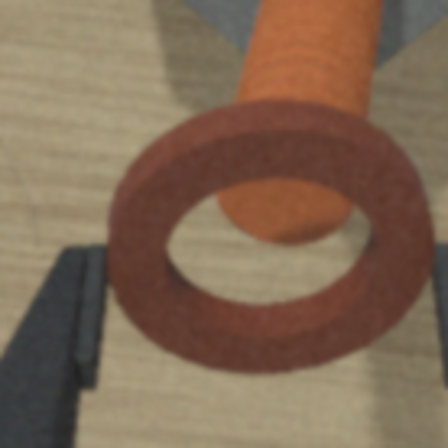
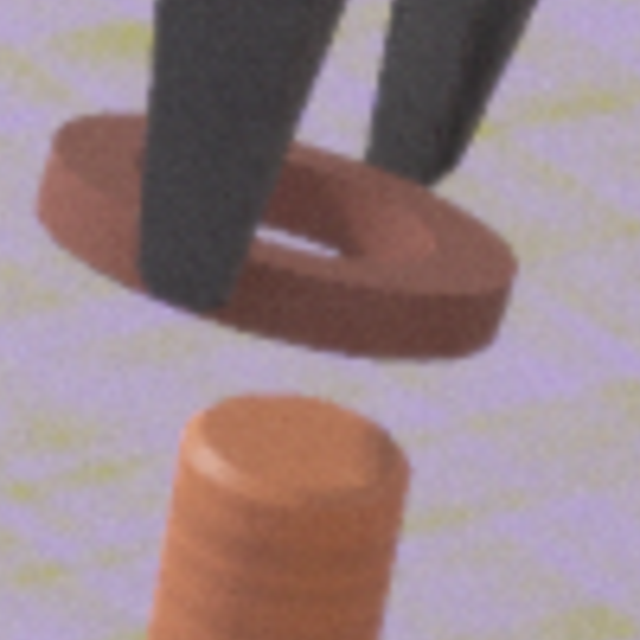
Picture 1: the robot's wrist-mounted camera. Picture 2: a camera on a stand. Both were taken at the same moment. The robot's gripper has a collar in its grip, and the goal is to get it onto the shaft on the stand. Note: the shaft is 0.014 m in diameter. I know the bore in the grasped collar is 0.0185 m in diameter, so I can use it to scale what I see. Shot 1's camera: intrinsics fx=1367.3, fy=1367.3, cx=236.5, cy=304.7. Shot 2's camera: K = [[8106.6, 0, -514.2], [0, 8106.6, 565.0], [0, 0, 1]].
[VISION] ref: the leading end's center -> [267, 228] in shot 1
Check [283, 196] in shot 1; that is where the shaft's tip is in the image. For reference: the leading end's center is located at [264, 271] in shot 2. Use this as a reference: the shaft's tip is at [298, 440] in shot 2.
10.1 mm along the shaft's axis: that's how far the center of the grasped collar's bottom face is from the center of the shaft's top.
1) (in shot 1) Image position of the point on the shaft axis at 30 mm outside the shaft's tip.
[237, 421]
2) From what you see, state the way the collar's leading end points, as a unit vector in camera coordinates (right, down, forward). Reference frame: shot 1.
[-0.06, -0.69, 0.72]
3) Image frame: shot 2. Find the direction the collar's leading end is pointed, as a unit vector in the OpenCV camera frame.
[-0.25, 0.91, 0.33]
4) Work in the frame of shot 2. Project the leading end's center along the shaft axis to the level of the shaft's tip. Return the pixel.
[238, 420]
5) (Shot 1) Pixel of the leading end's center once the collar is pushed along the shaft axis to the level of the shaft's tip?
[281, 162]
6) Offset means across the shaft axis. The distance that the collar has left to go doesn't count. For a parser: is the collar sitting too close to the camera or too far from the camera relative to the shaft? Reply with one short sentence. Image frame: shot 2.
It is too far from the camera.
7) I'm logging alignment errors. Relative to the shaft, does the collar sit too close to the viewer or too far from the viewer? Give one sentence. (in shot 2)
It sits too far from the viewer.
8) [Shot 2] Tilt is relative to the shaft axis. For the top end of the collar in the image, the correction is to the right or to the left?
left
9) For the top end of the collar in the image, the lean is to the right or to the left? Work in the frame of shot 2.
right
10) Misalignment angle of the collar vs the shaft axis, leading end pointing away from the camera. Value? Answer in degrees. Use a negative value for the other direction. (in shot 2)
-10.2
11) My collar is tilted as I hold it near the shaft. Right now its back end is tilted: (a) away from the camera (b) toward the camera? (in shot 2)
a
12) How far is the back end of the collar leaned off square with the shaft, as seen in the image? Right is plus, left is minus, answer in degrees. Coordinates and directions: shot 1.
12.0°
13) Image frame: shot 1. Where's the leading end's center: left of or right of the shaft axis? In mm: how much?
left, 0.8 mm
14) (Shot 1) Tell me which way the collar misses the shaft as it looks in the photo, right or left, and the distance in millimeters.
Left, 0.8 millimeters
